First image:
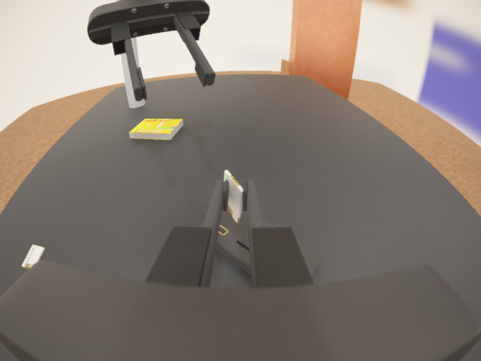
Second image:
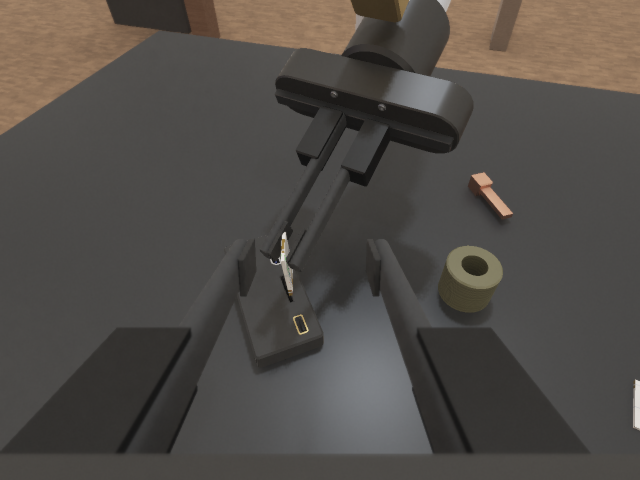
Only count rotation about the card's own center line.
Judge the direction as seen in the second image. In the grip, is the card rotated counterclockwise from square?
Yes
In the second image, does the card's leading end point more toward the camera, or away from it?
Away
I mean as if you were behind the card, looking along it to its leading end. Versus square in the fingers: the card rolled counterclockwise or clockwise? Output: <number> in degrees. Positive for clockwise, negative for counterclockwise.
-31
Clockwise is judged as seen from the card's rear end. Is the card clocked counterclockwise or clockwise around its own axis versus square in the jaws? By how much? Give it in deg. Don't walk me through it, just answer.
Counterclockwise, 31°
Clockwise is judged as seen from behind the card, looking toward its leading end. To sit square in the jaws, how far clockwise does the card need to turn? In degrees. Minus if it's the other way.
+31
